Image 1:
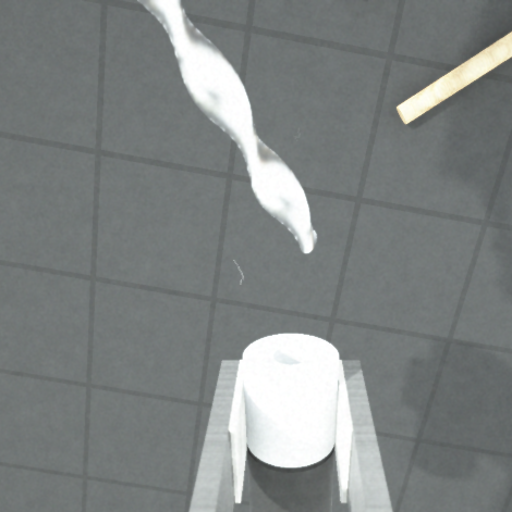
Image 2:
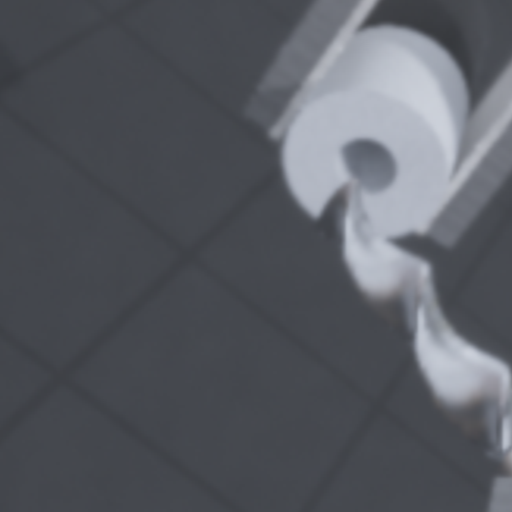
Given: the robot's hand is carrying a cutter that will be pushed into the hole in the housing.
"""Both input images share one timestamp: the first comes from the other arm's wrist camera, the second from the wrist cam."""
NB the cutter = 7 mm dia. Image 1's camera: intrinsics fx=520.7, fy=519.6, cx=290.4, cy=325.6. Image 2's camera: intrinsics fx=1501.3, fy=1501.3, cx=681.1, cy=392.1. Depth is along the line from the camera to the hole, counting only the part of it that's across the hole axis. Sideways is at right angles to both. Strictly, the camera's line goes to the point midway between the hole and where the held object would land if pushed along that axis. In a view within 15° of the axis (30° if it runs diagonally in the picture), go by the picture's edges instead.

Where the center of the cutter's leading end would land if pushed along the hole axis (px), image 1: (306, 376)
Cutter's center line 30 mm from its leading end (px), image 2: (460, 370)
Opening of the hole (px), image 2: (366, 166)
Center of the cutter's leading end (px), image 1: (308, 241)
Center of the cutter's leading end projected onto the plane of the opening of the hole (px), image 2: (381, 103)
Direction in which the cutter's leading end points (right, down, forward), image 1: [0.48, 0.66, 0.58]
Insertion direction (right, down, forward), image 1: [0.00, 0.89, 0.45]
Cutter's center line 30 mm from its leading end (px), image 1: (206, 73)
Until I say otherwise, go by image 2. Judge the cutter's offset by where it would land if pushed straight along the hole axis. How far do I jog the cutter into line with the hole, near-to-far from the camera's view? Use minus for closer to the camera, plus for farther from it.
+8.5 mm
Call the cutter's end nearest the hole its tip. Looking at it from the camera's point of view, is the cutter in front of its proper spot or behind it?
front
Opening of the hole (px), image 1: (290, 355)
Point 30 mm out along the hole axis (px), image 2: (317, 289)
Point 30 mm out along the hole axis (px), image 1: (290, 210)
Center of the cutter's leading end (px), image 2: (339, 205)
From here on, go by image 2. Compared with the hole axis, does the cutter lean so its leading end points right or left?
Left
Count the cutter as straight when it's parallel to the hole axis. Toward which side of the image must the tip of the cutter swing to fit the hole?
Right
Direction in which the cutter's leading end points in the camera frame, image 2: [-0.51, -0.58, 0.64]
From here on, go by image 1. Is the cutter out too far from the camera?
No
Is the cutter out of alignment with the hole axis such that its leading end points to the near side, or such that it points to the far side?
Far side
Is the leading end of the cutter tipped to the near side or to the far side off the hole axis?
Far side
